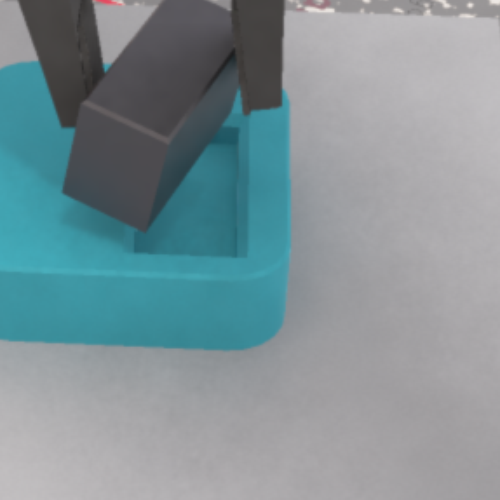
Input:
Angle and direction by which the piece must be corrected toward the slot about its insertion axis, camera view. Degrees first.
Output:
22° counterclockwise
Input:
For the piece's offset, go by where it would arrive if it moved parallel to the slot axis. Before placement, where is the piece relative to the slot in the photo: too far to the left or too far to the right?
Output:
It's too far to the left.
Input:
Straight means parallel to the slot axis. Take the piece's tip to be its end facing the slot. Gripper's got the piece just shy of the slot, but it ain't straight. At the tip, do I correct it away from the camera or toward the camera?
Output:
Toward
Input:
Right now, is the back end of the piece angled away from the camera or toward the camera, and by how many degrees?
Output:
Toward the camera, 7 degrees
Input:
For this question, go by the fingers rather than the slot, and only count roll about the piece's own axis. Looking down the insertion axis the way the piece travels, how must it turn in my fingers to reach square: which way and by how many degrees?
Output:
Counterclockwise, 25 degrees
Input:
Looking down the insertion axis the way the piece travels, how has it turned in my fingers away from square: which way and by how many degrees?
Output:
Clockwise, 25 degrees
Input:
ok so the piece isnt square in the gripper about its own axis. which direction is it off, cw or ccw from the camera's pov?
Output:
cw
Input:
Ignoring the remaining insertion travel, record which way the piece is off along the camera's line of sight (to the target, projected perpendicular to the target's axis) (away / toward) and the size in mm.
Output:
Toward, 2.9 mm
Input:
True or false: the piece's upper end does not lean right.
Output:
false
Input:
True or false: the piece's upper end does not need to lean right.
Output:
true
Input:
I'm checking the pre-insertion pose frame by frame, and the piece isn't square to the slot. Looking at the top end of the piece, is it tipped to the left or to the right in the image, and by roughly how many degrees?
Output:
To the right, about 9°
